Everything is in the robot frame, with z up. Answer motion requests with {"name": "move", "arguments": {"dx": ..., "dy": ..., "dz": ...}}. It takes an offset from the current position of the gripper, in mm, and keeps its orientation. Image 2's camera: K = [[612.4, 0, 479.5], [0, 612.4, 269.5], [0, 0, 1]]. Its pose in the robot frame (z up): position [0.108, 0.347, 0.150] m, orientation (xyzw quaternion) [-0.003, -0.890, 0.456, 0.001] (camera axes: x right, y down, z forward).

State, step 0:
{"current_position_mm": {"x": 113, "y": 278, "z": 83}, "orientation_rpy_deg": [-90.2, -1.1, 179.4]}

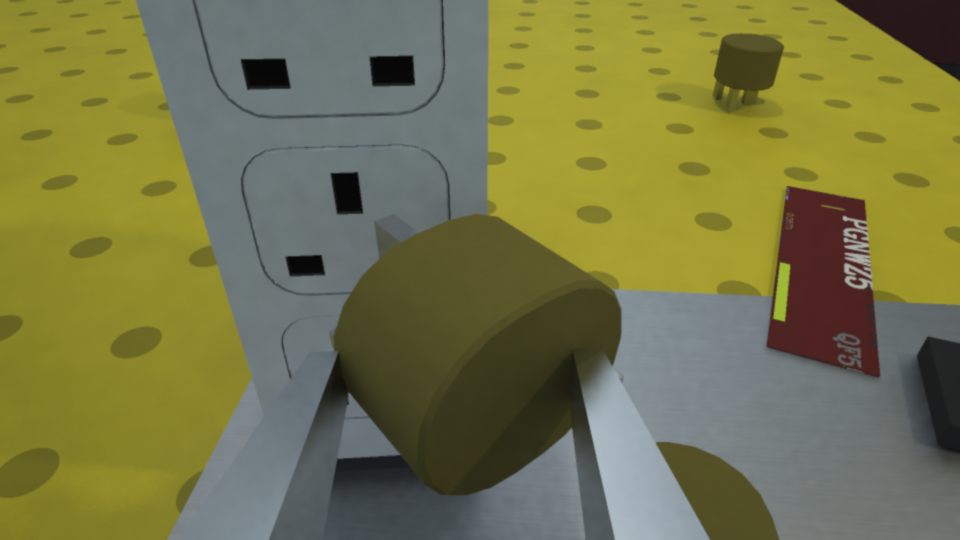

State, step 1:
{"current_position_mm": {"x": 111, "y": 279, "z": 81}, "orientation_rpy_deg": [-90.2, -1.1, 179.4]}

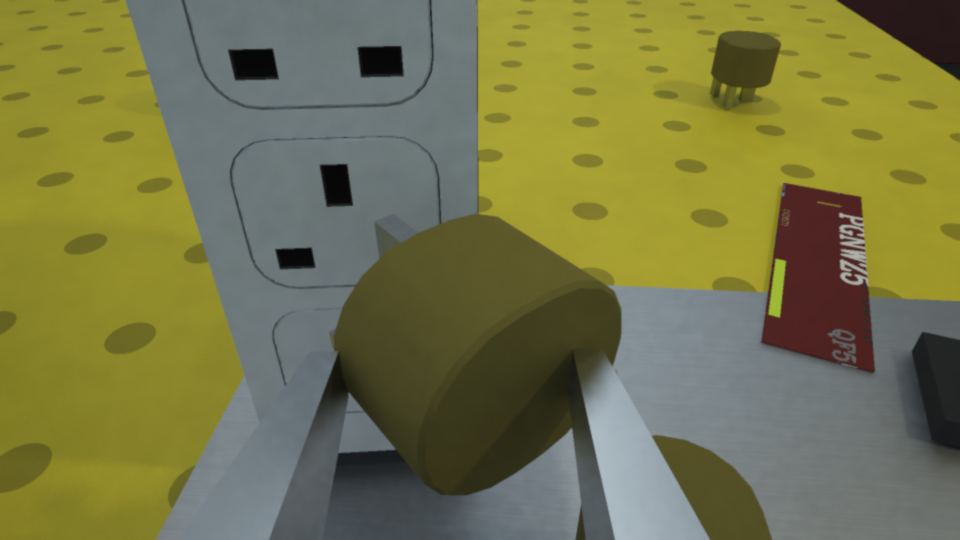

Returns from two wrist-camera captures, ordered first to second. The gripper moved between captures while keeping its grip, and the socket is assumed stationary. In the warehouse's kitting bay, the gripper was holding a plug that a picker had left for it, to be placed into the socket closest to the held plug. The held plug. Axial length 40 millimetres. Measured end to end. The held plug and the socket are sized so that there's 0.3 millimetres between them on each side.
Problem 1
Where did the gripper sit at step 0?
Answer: {"x": 113, "y": 278, "z": 83}

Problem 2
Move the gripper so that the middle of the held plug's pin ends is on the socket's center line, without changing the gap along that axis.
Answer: {"name": "move", "arguments": {"dx": 10, "dy": 1, "dz": 2}}
